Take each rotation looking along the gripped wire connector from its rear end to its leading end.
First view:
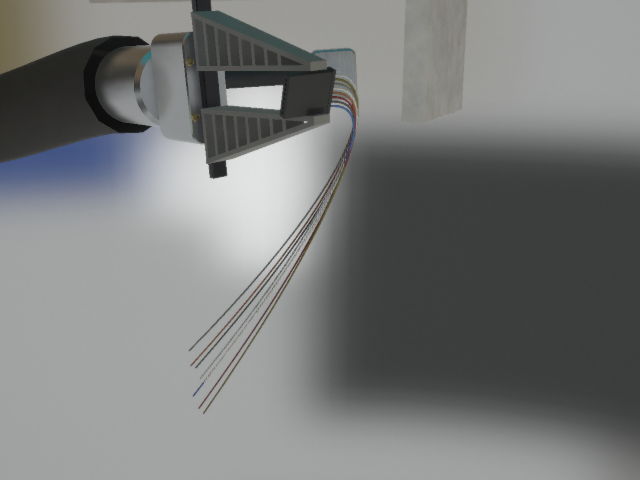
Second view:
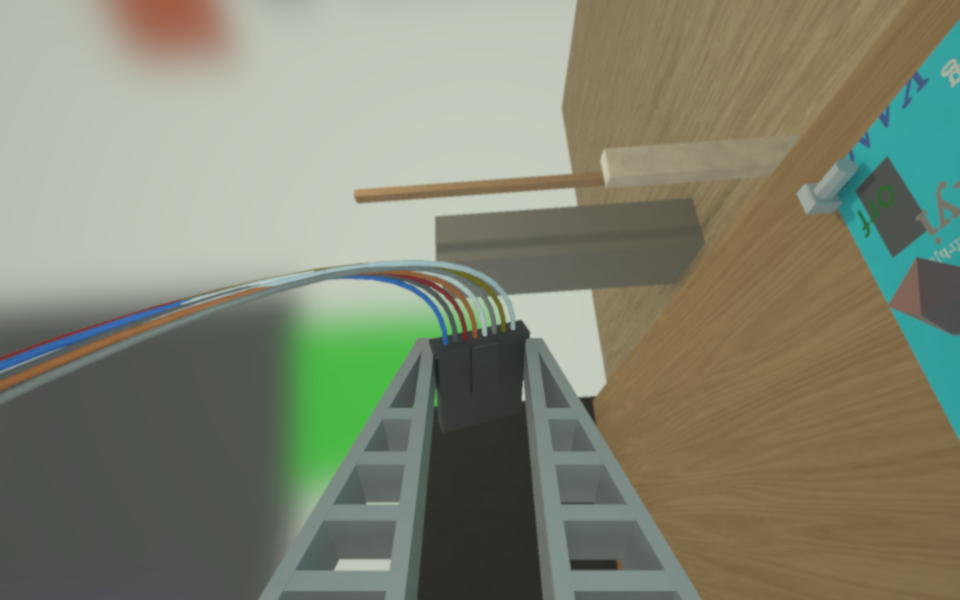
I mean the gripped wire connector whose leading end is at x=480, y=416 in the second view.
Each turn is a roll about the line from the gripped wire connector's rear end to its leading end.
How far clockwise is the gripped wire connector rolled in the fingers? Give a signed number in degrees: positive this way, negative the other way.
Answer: -19
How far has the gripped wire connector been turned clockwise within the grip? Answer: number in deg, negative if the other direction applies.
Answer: -19
